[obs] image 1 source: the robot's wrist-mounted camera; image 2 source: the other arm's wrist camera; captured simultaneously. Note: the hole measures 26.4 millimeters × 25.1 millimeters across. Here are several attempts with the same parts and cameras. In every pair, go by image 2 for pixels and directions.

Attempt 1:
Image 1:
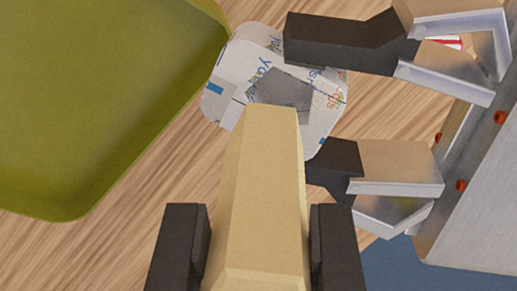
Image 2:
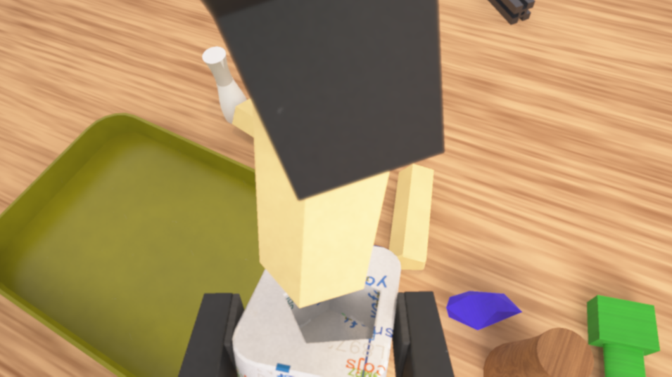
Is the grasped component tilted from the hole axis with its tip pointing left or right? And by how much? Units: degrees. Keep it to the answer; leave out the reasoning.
3° left
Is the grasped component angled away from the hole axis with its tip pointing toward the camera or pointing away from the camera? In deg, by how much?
8° away
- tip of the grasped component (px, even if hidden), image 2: [315, 264]

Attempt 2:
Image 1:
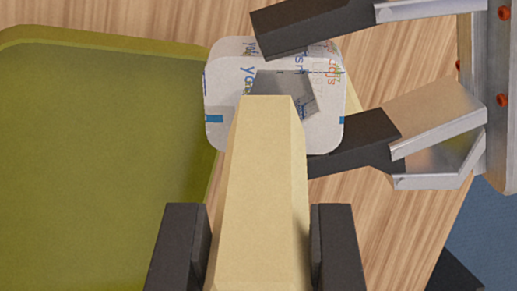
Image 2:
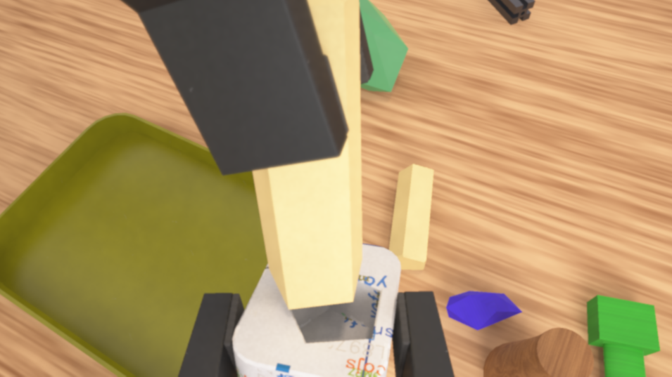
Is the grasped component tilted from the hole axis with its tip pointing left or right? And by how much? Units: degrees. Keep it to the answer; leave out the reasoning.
4° right
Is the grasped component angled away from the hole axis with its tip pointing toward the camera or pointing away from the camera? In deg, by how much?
1° toward
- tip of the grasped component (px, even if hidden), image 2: [317, 277]

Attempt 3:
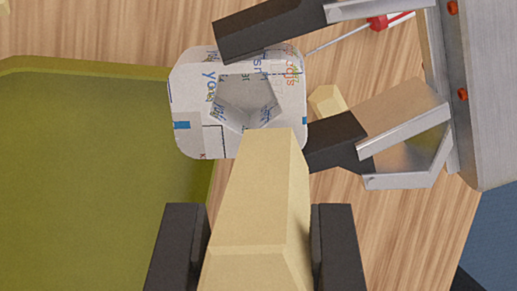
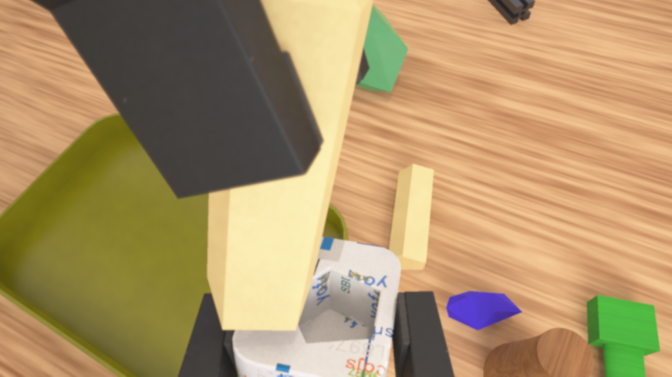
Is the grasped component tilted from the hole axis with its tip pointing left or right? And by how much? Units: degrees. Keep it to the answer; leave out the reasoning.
9° left
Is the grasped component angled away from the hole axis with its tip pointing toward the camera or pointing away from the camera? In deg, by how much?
2° away
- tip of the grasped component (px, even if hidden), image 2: [260, 294]

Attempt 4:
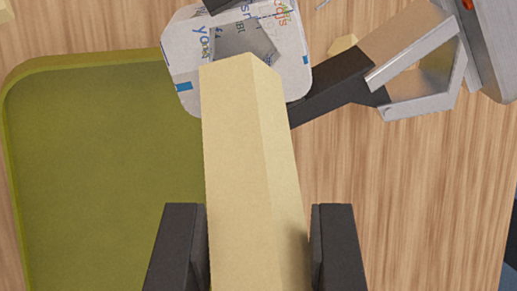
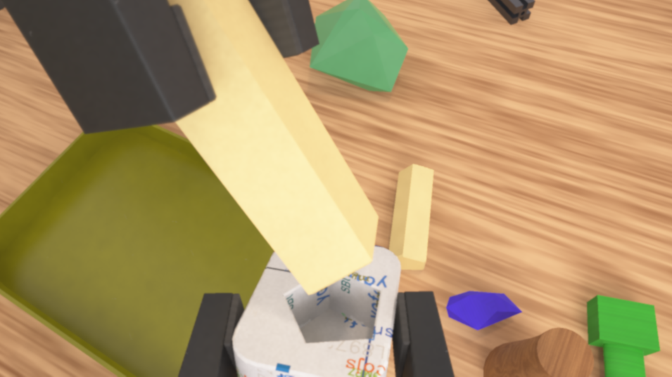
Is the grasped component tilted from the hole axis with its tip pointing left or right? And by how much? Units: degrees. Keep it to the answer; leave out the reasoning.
31° right
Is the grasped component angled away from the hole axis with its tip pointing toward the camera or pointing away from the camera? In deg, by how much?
5° toward
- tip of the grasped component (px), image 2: [336, 254]

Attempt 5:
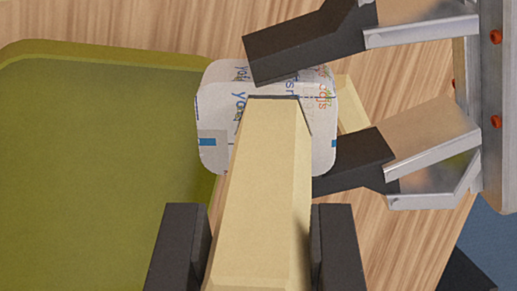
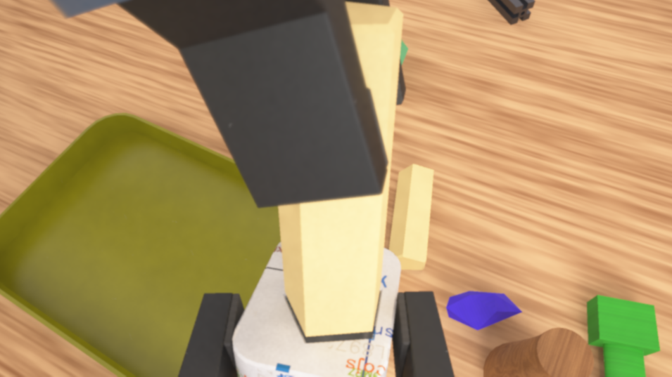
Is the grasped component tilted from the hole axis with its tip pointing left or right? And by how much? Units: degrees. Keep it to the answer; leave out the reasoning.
1° right
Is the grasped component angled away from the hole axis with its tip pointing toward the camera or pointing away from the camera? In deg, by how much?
2° toward
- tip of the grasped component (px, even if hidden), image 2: [334, 303]

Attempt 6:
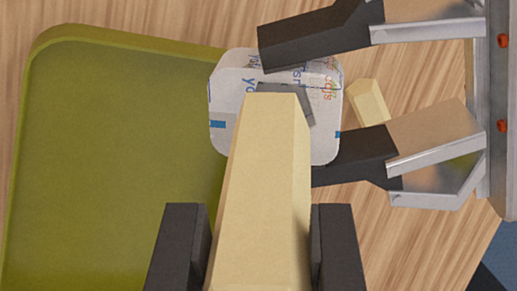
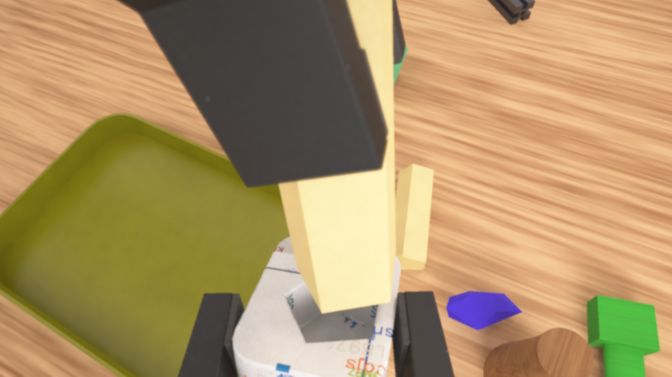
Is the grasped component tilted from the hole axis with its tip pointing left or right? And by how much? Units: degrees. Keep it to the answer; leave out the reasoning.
7° right
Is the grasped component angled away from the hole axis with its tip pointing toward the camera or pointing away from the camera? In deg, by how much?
4° away
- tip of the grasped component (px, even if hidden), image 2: [349, 275]
